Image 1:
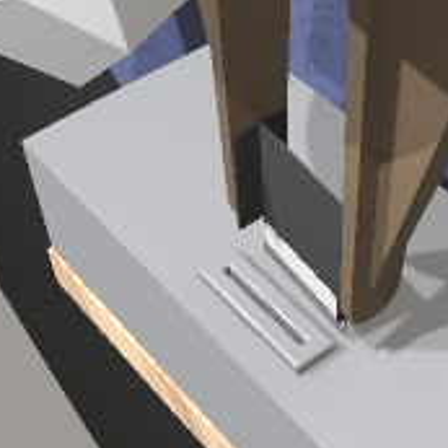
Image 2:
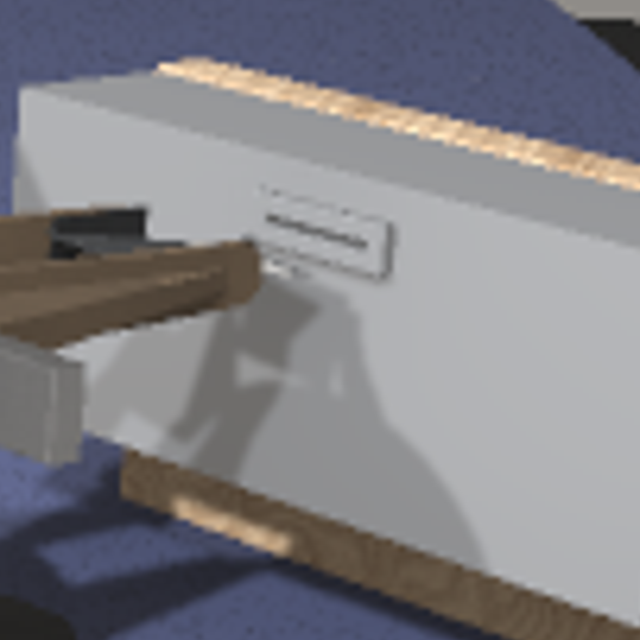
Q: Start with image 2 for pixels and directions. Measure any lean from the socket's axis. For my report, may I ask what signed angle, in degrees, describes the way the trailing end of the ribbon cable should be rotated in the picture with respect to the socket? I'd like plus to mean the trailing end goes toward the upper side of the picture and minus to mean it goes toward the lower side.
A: -10.5°

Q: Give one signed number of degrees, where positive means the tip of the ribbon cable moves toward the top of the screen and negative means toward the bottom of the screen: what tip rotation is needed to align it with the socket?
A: 10.5

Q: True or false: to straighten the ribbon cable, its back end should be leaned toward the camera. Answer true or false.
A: true

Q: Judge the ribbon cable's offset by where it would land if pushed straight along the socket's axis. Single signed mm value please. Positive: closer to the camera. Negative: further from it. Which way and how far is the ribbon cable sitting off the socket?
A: -6.0

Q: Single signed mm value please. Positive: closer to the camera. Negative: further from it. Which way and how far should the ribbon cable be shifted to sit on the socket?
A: 6.0

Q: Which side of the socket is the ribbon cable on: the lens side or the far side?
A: the far side

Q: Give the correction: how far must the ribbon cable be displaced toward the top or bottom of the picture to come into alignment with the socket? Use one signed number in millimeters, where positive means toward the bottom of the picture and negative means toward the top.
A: -3.0 mm
